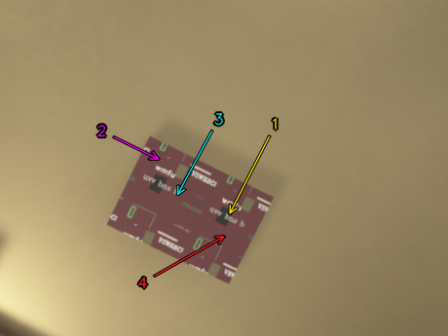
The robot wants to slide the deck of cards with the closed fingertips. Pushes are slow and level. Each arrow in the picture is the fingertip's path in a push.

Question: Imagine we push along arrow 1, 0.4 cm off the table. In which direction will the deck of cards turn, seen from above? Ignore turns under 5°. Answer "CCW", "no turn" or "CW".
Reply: CW
